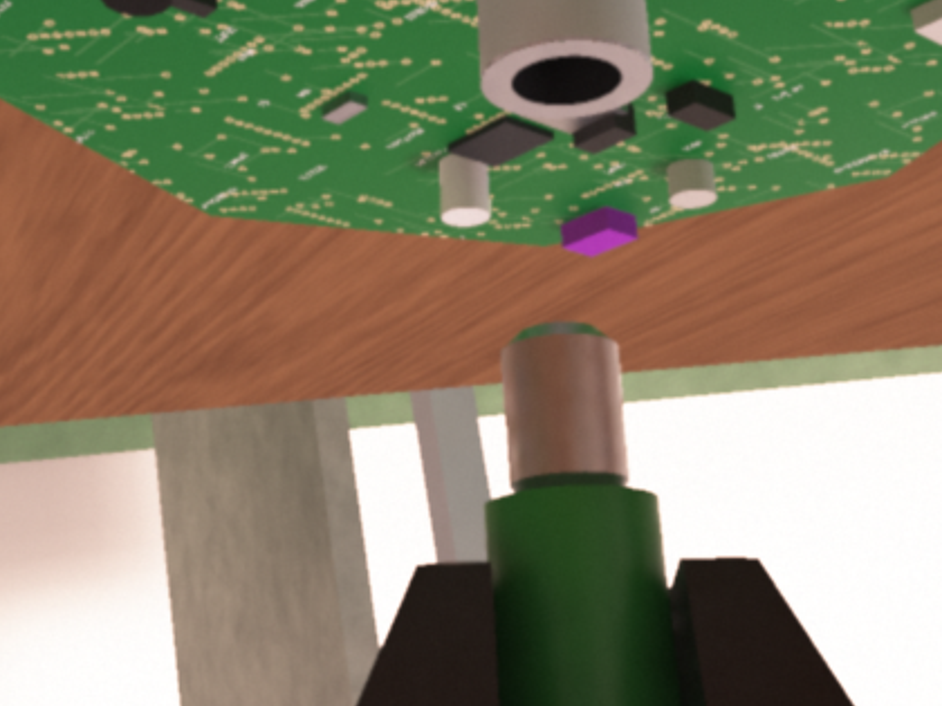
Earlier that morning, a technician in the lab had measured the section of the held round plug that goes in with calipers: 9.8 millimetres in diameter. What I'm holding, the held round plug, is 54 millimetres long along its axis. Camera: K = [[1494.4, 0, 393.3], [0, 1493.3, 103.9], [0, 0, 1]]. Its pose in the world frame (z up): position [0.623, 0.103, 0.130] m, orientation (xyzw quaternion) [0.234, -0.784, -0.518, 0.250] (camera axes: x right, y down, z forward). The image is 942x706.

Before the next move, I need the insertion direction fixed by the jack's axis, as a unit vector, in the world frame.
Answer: [-0.17, 0.00, -0.99]

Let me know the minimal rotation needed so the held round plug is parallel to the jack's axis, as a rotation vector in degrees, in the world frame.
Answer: [0, 1, 0]

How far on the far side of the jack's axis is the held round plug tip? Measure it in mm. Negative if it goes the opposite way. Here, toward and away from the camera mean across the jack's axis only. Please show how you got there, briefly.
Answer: Tip at (557,333), jack at (566,80)
Gap along the axis ≈ 24.9 mm
Pushed straight in, it lands at (539,72)
Its miss has a component of 10.7 px closer to the camera
Scale that way ≈ 4.93 px/mm
Offset = 10.7 / 4.93 = 2.2 mm
So: -2.2
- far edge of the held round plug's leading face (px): (558,345)
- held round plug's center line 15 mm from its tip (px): (572,515)
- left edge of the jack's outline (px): (511,84)
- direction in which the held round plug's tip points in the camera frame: [-0.03, -0.90, 0.43]
